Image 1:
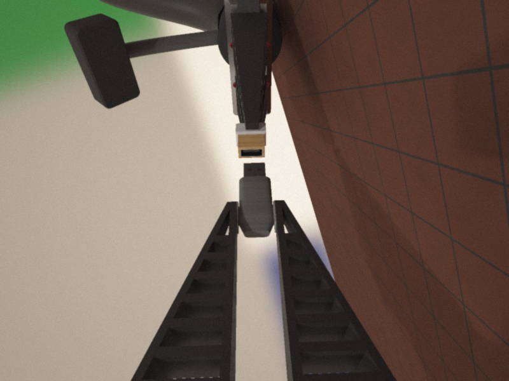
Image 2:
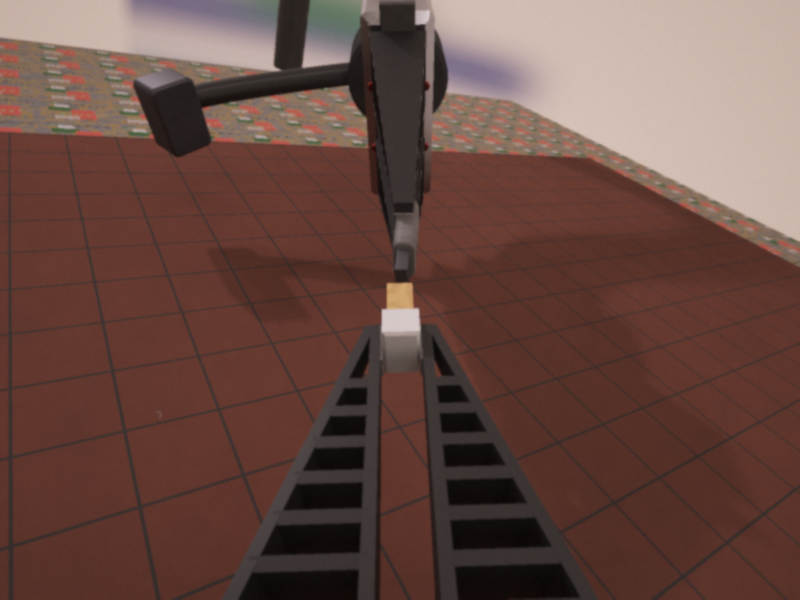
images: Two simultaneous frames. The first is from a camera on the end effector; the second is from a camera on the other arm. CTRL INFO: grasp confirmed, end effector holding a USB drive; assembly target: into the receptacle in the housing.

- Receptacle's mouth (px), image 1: x=251, y=152
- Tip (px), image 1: x=254, y=165
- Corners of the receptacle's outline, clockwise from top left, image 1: x=240, y=149, x=262, y=149, x=262, y=155, x=241, y=156
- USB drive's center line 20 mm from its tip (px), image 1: x=255, y=192
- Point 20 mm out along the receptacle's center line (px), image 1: x=251, y=175
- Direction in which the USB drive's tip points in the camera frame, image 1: [-0.03, -0.76, 0.64]
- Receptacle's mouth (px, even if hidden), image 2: x=400, y=300
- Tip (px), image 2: x=401, y=282
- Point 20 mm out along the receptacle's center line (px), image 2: x=399, y=262
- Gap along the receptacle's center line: 10.4 mm
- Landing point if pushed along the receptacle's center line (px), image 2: x=402, y=303
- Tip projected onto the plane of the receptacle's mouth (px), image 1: x=253, y=153
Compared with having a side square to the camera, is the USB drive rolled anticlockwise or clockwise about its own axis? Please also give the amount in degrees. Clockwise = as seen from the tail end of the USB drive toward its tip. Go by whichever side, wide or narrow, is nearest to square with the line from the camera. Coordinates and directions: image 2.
6° clockwise
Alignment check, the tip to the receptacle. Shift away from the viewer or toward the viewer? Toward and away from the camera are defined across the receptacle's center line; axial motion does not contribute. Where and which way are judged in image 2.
Toward
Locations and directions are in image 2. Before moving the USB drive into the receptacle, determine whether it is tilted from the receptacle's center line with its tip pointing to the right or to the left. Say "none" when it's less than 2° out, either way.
Left
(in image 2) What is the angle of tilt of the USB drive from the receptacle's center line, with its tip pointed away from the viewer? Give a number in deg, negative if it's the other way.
0
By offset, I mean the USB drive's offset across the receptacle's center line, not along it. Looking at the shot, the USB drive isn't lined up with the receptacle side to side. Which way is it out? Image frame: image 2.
Right
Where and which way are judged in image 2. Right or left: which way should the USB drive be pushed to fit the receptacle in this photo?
It should be pushed to the left.
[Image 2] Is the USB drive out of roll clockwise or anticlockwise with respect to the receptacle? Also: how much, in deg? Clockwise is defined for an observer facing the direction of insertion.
0°
